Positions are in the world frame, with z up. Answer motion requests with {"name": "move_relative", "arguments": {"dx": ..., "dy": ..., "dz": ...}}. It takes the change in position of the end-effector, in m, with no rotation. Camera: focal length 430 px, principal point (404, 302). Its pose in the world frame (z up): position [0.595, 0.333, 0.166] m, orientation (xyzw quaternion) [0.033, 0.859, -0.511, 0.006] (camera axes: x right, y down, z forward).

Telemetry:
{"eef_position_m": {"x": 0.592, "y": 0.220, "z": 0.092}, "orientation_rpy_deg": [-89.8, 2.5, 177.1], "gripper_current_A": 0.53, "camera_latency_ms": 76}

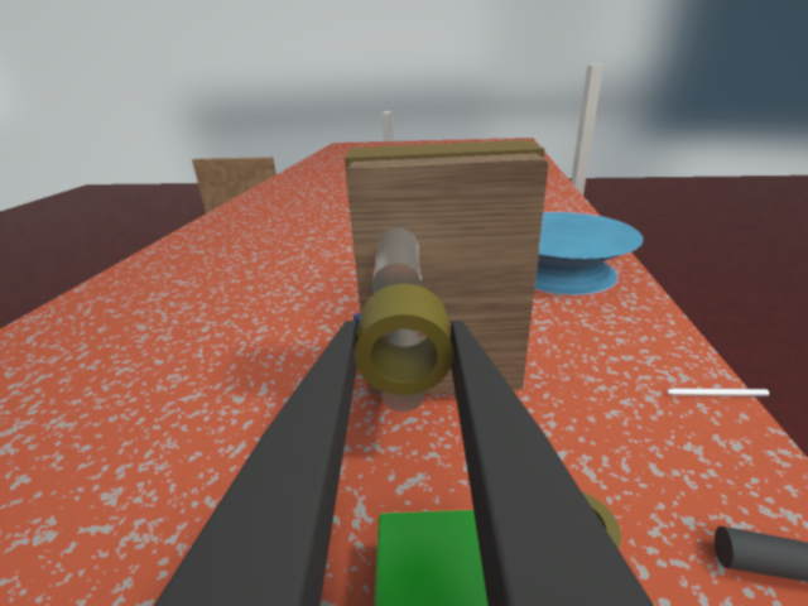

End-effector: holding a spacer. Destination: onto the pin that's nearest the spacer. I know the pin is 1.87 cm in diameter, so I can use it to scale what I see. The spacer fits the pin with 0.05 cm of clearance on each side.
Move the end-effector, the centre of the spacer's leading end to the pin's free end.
{"name": "move_relative", "arguments": {"dx": 0.002, "dy": -0.022, "dz": 0.003}}
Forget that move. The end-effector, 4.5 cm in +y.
{"name": "move_relative", "arguments": {"dx": 0.000, "dy": 0.045, "dz": 0.000}}
